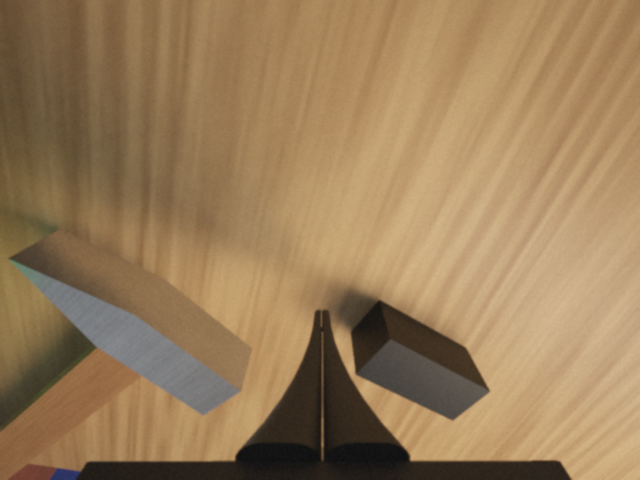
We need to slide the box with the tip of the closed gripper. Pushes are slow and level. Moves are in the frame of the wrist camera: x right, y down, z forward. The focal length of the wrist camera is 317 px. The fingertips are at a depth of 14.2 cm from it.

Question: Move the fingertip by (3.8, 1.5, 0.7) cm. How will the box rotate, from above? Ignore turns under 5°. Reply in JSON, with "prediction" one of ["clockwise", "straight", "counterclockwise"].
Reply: {"prediction": "clockwise"}

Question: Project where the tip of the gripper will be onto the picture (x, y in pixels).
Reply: (402, 339)

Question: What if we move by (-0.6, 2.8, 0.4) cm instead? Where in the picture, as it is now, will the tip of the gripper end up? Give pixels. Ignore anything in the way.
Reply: (308, 372)

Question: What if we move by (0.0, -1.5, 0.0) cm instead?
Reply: (321, 279)
